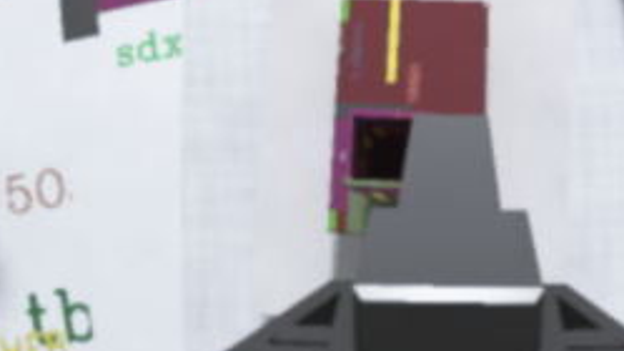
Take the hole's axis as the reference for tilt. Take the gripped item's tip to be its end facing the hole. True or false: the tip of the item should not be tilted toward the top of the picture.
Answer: True
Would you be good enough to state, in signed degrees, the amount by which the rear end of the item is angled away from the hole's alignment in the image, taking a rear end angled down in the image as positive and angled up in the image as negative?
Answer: +22°
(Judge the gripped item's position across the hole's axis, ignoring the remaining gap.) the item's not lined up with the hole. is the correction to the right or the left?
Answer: to the left
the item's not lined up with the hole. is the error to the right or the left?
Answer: to the right
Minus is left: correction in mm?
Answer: -16.2 mm
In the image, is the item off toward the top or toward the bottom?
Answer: Bottom
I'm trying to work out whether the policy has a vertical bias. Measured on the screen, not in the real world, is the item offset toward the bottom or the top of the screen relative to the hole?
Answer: Bottom
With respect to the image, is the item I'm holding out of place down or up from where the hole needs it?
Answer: down
